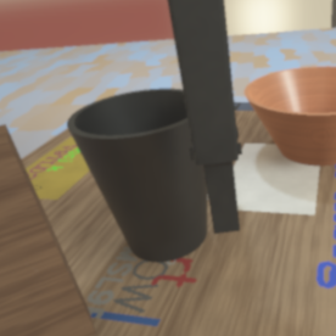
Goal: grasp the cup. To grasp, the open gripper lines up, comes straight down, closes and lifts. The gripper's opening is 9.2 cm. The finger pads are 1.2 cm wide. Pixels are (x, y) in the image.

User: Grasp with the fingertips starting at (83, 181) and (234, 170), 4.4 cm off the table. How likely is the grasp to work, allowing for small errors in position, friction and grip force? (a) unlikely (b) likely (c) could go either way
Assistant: b
